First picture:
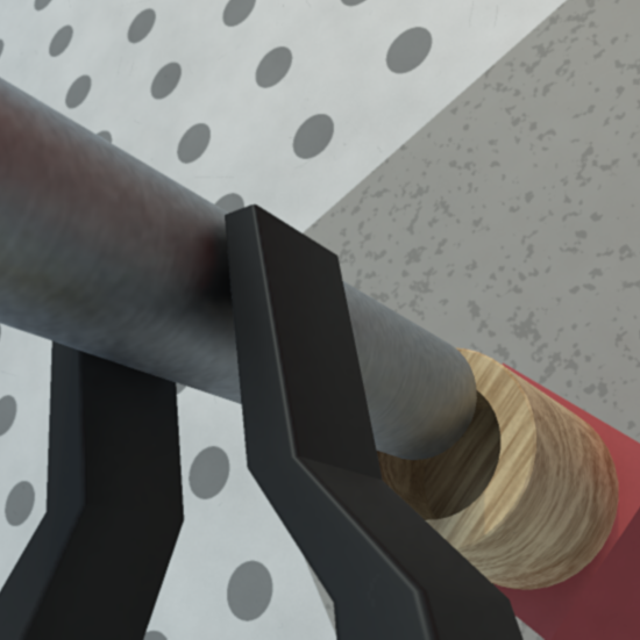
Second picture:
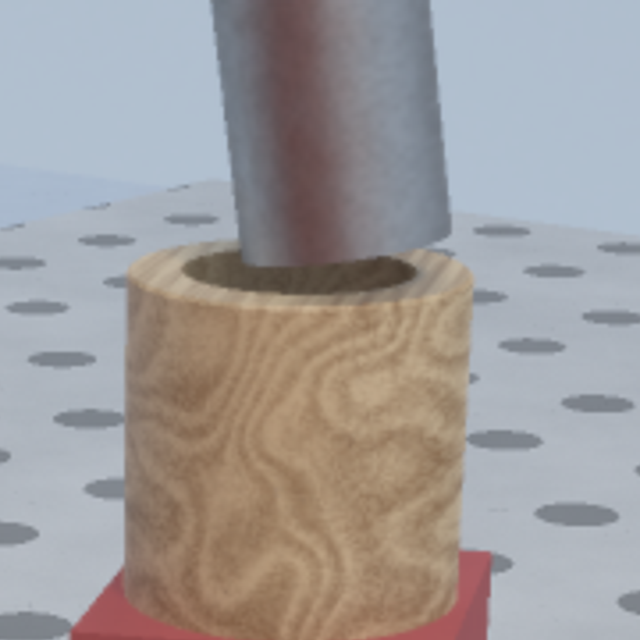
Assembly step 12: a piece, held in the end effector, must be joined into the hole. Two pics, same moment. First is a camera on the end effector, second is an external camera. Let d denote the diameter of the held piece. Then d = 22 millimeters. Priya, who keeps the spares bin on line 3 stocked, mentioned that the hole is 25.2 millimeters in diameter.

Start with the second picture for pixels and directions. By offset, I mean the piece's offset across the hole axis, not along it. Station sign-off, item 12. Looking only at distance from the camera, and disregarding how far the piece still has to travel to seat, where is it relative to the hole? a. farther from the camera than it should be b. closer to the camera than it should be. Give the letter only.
b
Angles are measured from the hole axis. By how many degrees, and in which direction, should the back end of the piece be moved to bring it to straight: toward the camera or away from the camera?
3°, toward the camera
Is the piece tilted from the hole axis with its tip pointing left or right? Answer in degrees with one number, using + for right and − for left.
8
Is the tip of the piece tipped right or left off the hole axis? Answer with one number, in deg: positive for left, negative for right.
-8
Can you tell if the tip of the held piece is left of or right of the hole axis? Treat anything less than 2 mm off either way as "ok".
Right
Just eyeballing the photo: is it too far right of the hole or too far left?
It's too far right.
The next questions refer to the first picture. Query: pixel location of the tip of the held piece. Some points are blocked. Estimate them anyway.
(416, 397)
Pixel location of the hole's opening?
(433, 447)
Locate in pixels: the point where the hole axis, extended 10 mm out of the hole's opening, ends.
(403, 432)
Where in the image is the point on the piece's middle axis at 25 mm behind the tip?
(349, 366)
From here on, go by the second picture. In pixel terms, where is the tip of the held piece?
(346, 245)
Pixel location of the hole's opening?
(299, 270)
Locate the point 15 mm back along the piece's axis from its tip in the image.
(330, 99)
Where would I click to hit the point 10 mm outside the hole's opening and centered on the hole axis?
(302, 175)
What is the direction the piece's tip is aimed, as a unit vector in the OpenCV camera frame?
[0.14, 0.94, 0.32]
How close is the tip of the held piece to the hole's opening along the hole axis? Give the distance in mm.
4.0 mm
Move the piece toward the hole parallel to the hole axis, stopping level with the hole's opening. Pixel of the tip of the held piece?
(345, 283)
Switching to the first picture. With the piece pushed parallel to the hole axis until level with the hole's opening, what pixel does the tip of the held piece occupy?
(427, 403)
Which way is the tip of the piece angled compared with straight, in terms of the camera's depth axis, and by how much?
Away from the camera, 8°
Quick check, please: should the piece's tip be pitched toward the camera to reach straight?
Yes
